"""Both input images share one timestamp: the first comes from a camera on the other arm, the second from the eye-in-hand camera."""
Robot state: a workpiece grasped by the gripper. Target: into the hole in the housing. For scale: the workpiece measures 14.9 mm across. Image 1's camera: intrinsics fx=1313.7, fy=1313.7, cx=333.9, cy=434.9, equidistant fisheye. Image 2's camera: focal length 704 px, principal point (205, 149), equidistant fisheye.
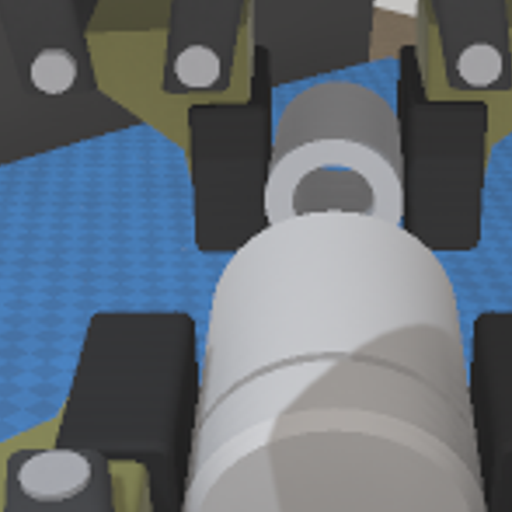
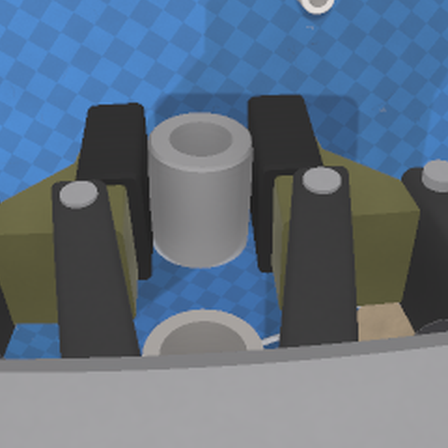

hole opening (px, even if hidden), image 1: (334, 320)
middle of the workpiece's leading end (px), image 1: (333, 202)
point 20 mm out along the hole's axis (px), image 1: (334, 217)
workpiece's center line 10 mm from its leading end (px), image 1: (336, 164)
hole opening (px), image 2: (203, 354)
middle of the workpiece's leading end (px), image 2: (199, 235)
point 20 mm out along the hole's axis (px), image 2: (201, 276)
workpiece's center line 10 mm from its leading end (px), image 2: (200, 183)
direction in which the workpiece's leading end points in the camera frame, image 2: [-0.02, 0.83, 0.56]
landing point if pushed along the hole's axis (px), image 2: (202, 346)
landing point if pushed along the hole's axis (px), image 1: (333, 338)
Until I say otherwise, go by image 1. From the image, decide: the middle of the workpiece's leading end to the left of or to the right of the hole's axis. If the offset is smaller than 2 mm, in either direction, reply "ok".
ok
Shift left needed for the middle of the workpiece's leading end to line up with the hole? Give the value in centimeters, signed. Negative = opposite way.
-0.01
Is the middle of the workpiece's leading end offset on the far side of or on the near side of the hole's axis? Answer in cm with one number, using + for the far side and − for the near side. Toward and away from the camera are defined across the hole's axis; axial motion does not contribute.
+0.19
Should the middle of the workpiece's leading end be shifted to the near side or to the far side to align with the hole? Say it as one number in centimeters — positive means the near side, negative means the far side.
+0.19
